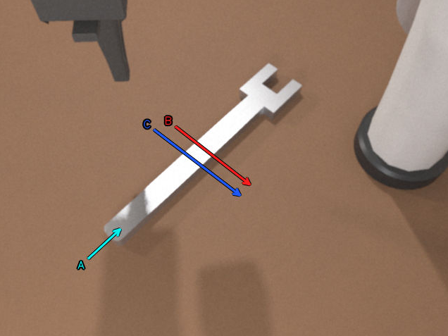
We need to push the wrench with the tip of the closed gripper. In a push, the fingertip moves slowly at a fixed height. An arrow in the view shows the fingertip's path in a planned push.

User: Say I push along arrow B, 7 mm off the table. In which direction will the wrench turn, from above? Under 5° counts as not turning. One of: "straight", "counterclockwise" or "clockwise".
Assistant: counterclockwise
